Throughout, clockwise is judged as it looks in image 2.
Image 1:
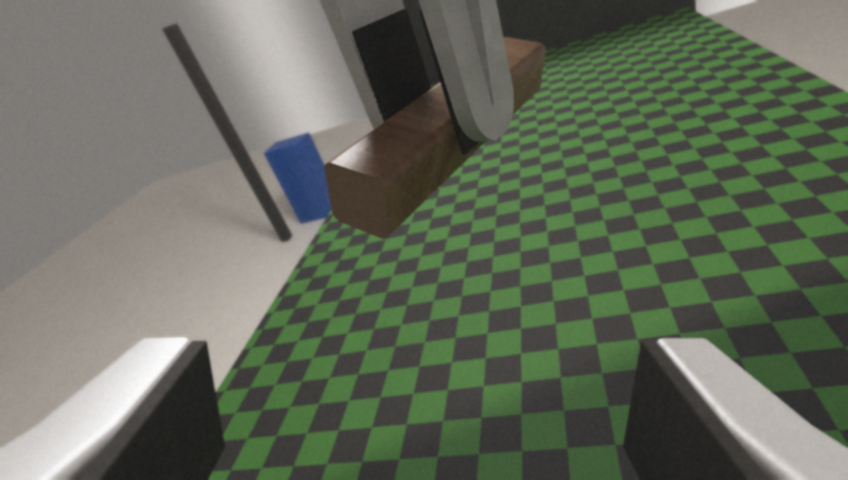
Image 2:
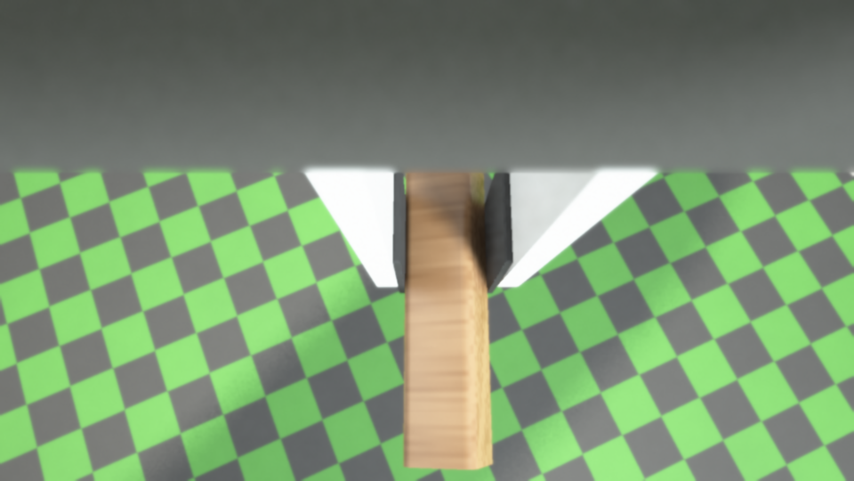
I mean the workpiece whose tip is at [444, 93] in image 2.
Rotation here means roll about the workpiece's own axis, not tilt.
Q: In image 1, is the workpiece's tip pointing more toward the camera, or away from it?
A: toward
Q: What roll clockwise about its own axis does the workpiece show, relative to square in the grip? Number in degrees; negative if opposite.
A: -20.6
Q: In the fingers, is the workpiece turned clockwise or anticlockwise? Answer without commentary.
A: anticlockwise
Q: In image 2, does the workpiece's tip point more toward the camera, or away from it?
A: away
